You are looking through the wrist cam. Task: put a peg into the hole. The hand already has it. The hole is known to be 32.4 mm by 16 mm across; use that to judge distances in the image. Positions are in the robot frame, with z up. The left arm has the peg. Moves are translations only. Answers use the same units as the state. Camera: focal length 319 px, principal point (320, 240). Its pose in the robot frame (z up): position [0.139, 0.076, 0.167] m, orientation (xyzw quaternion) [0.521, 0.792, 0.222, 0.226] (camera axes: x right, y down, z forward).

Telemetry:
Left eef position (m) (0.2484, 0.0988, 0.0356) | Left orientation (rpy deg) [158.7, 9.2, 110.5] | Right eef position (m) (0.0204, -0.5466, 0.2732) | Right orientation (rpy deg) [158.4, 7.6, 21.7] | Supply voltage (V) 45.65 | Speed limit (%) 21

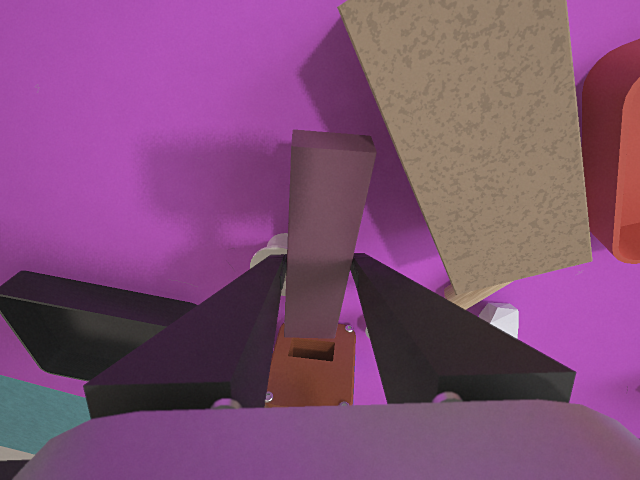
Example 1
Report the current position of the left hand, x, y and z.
(0.2484, 0.0988, 0.0356)
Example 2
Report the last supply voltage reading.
45.65 V
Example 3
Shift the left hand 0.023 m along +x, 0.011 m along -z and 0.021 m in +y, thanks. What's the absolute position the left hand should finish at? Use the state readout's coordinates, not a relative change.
(0.2714, 0.1198, 0.0246)
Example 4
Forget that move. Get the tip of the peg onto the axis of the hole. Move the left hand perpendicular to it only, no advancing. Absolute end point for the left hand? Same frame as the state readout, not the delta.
(0.2483, 0.0990, 0.0280)
